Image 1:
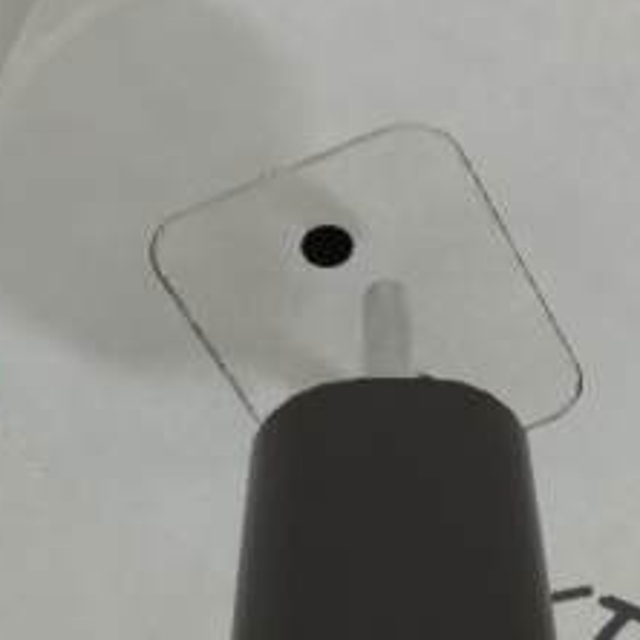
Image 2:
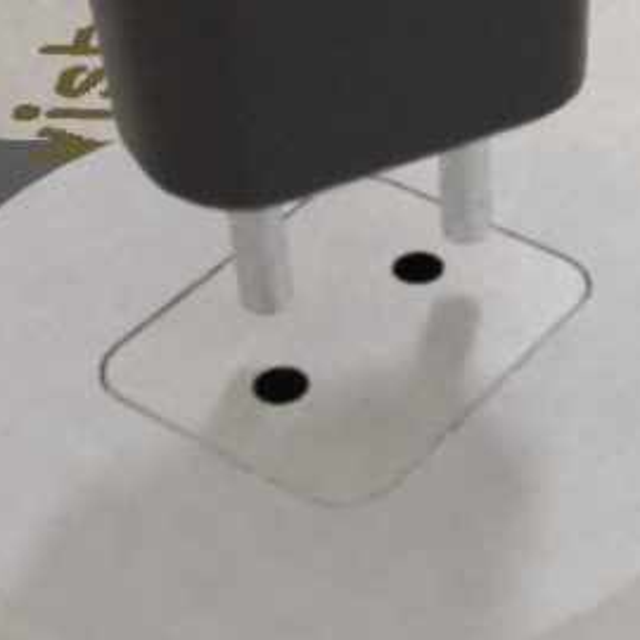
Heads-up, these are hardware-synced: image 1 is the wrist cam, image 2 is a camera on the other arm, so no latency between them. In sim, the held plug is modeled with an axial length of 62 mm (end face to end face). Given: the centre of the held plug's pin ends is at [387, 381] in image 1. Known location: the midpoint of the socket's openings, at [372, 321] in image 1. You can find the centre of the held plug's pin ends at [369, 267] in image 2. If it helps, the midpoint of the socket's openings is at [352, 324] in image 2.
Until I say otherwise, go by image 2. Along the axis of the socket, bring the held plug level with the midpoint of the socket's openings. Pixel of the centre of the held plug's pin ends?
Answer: [372, 307]
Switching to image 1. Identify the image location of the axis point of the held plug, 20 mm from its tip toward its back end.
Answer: [391, 598]
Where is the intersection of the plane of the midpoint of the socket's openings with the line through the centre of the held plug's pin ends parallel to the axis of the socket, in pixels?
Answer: [385, 343]
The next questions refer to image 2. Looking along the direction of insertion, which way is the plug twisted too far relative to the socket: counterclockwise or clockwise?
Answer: clockwise
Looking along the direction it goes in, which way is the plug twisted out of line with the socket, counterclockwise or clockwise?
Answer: It's twisted 25.1° clockwise out of line.
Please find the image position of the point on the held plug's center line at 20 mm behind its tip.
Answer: [353, 59]
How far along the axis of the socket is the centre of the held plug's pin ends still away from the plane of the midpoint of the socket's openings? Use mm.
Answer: 4.4 mm
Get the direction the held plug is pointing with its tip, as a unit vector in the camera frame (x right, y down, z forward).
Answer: [-0.01, 0.65, 0.76]
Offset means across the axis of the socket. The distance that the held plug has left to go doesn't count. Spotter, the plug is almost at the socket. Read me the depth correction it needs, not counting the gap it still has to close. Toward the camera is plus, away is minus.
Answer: +2.1 mm
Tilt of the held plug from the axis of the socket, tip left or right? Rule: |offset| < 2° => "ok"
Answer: ok
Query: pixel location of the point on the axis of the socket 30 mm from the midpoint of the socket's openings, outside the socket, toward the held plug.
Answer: [322, 6]
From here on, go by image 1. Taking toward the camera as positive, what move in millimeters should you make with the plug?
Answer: 2.6 mm
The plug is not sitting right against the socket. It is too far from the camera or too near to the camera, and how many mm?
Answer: Too far from the camera, by 2.6 mm.
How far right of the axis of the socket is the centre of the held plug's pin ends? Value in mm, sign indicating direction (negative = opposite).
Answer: 1.2
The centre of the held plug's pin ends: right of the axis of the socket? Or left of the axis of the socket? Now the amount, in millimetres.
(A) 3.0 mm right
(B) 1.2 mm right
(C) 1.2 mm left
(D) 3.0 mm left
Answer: B
